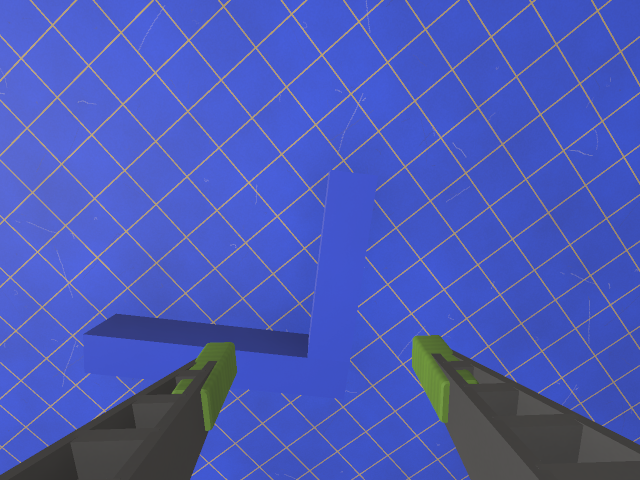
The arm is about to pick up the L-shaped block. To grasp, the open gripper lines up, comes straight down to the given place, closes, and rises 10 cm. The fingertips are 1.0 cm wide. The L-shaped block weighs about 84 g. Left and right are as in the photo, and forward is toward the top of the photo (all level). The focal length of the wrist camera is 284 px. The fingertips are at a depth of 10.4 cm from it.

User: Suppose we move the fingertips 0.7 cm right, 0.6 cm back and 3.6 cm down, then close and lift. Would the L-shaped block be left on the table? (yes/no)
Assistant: no

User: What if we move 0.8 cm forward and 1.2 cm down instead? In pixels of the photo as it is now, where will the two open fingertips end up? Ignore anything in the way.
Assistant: [243, 322] and [403, 317]

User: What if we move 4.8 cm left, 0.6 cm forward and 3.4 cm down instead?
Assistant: [154, 305] and [288, 301]

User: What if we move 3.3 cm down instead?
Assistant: [256, 317] and [389, 312]

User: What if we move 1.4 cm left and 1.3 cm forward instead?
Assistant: [193, 324] and [373, 318]

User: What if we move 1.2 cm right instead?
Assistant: [269, 357] and [444, 351]

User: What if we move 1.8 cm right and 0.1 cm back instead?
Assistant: [284, 359] and [459, 353]

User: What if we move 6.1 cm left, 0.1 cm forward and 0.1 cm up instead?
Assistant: [65, 359] and [243, 353]
